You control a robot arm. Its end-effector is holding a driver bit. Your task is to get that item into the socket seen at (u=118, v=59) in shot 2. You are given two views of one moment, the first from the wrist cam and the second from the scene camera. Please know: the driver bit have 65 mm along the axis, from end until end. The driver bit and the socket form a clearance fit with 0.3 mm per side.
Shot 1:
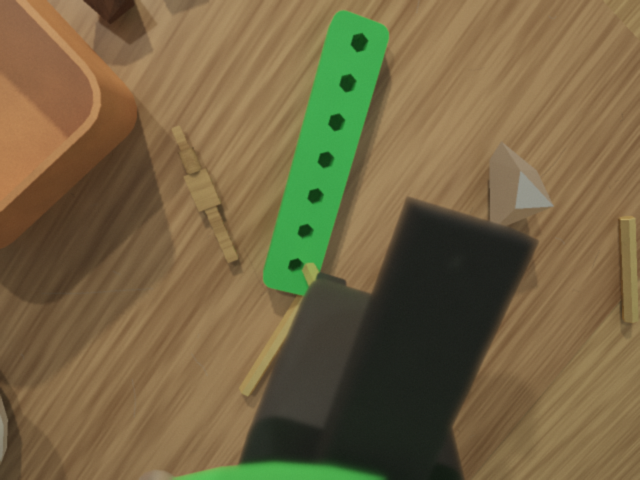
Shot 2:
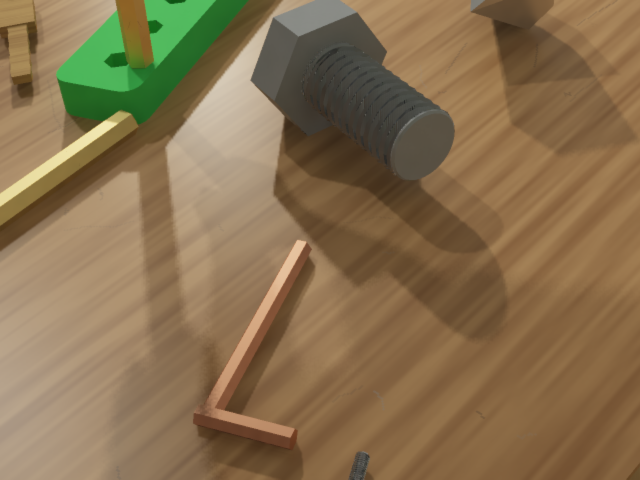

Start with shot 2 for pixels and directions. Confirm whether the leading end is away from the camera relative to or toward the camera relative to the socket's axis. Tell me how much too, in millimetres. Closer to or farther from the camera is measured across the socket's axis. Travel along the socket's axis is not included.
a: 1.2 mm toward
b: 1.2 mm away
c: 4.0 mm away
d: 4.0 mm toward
d
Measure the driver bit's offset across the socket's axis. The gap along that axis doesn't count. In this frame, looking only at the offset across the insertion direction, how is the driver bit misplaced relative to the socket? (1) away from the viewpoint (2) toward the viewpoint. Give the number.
2
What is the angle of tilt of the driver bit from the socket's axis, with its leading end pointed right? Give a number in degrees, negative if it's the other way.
-1
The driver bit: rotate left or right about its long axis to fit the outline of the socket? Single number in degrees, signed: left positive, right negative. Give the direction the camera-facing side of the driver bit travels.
-11
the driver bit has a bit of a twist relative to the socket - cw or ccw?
cw
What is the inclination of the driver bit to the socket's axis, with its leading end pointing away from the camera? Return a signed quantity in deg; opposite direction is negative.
3
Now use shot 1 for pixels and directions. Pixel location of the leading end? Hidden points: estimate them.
[309, 269]
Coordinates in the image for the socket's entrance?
[295, 266]
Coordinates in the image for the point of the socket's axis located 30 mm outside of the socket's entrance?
[301, 285]
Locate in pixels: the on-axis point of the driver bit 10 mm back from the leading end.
[313, 276]
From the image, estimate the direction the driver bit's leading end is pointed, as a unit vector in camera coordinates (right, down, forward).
[-0.17, -0.26, 0.95]
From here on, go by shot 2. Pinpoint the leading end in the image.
[140, 62]
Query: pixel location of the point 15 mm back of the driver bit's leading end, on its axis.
[132, 16]
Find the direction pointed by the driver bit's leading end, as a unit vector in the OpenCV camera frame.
[0.03, 0.71, 0.71]
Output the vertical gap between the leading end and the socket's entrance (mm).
0.3 mm
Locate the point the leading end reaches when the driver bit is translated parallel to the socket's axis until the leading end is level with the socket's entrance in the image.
[140, 63]
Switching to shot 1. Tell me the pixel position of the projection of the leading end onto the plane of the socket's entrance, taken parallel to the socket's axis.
[309, 269]
